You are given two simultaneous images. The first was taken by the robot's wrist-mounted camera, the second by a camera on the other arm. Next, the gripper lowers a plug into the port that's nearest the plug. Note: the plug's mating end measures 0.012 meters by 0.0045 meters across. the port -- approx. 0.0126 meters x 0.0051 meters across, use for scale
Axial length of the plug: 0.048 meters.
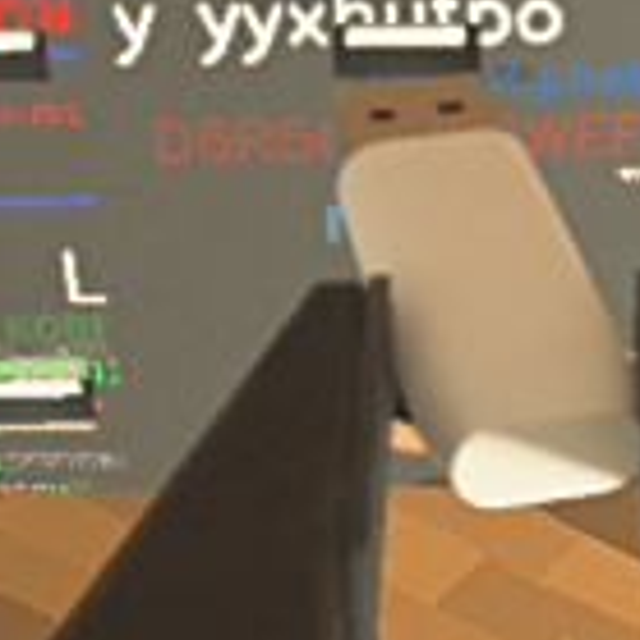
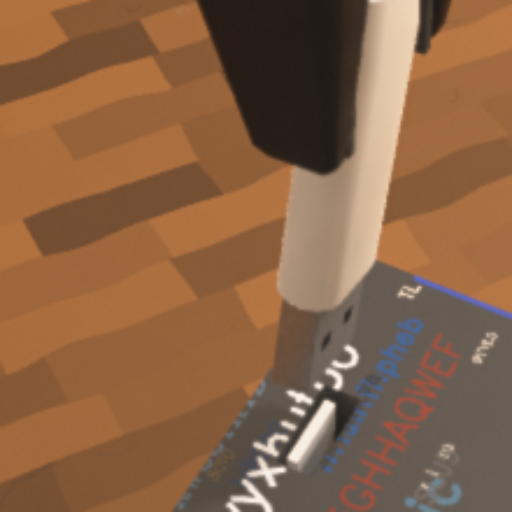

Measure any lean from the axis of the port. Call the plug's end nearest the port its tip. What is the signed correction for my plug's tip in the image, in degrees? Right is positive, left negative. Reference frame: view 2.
6.2°

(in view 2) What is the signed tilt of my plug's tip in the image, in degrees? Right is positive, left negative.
-6.2°

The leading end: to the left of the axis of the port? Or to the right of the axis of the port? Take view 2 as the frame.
Left

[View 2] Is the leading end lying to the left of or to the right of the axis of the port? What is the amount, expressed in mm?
Left, 1 mm

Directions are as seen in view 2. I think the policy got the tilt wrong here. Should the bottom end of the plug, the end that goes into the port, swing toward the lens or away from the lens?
away

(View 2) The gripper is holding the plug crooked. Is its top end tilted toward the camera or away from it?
away

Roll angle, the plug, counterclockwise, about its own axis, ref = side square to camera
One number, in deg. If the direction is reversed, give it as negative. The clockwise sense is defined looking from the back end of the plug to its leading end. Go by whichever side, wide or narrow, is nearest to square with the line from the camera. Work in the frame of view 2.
-21.1

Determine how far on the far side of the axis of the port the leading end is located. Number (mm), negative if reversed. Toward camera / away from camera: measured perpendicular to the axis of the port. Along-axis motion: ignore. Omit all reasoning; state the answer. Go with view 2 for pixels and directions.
1

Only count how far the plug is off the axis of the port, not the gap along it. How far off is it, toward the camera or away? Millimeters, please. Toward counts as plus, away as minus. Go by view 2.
-1 mm
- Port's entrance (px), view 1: (406, 50)
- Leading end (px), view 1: (403, 104)
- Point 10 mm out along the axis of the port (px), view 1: (401, 103)
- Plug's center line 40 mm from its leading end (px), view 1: (520, 386)
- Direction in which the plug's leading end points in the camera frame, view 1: [-0.22, -0.51, 0.83]
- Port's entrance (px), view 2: (318, 429)
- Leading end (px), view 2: (312, 359)
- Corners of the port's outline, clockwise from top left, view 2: (324, 384), (361, 400), (312, 478), (273, 460)
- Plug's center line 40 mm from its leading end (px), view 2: (362, 48)
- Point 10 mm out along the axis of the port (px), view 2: (319, 378)
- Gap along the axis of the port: 12 mm
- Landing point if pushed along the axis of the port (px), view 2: (311, 424)
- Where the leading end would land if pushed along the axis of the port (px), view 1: (409, 38)
